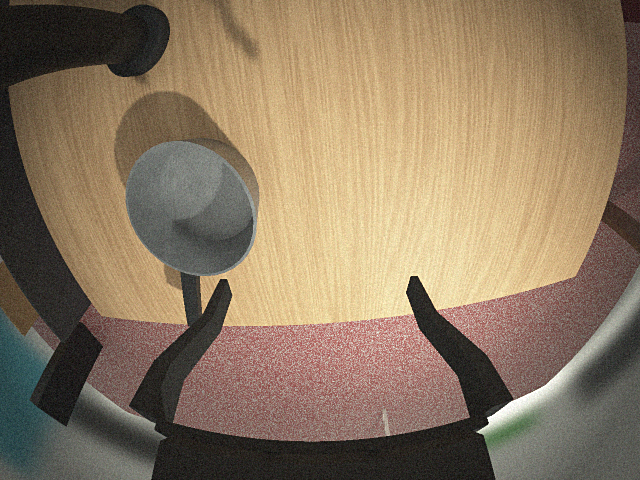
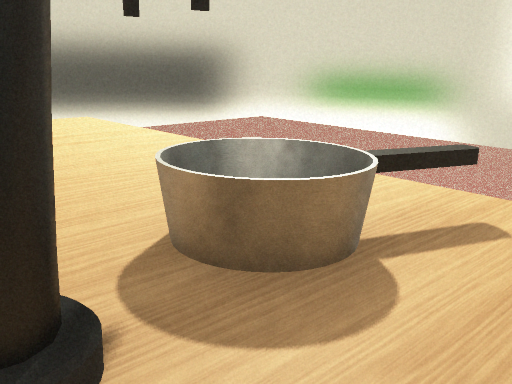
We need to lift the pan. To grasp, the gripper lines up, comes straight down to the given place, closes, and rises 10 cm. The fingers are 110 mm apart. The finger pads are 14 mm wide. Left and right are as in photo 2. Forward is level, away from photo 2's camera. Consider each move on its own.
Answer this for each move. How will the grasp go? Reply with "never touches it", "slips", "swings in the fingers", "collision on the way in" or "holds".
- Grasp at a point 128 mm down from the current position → collision on the way in
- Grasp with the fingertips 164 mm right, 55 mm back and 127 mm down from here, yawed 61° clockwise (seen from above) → swings in the fingers
